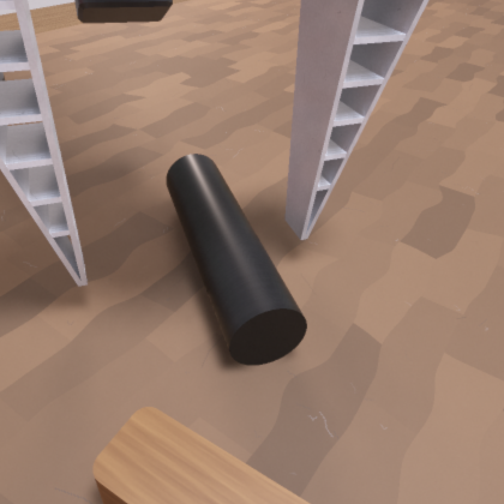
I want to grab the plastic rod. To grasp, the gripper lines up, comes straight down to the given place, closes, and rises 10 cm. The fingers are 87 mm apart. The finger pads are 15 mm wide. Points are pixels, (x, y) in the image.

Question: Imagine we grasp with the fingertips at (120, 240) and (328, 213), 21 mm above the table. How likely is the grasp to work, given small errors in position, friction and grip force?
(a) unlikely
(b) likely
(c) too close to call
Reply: c
